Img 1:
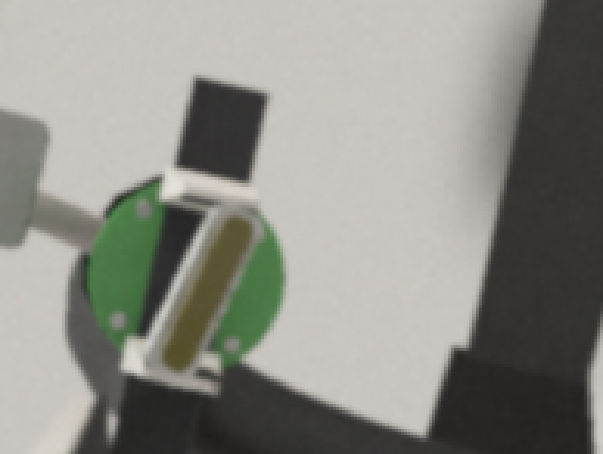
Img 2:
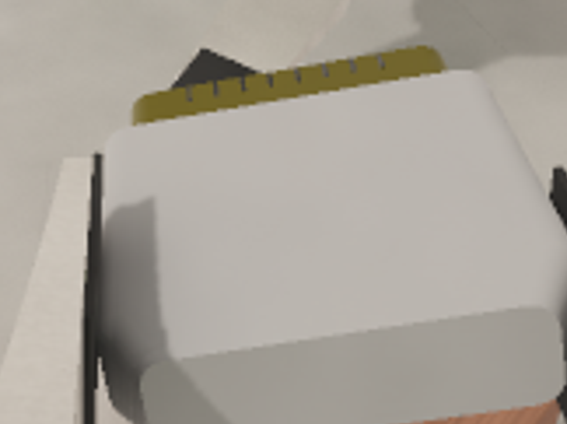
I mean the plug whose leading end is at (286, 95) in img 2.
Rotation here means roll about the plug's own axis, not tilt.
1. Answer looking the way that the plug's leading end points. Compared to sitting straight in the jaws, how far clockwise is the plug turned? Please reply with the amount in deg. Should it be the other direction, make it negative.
-12.7
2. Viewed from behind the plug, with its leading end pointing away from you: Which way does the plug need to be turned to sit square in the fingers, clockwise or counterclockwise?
clockwise
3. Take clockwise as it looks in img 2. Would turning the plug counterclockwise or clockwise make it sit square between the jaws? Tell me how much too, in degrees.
12.7° clockwise
